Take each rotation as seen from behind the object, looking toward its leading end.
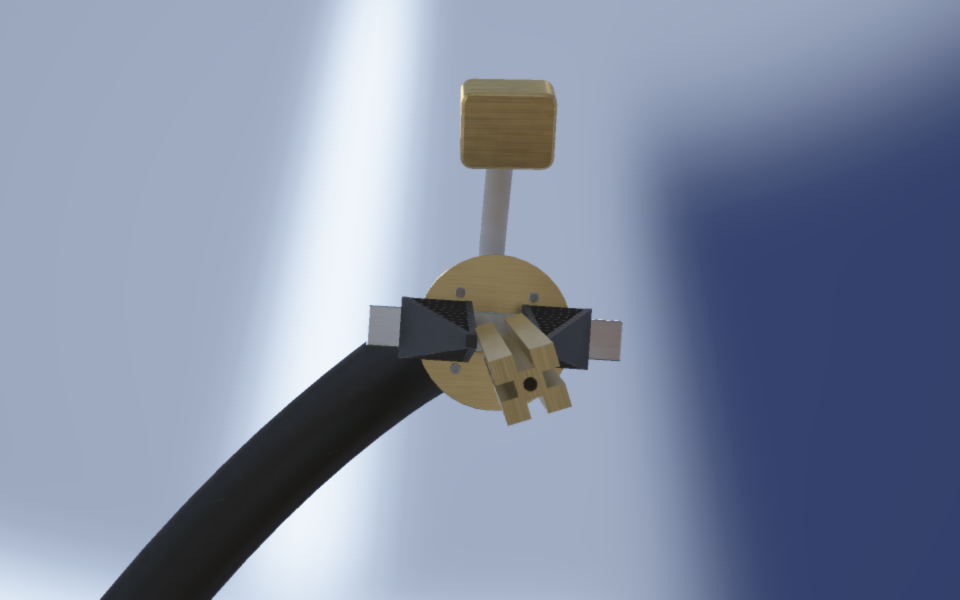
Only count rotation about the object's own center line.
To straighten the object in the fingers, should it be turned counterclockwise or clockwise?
Counterclockwise
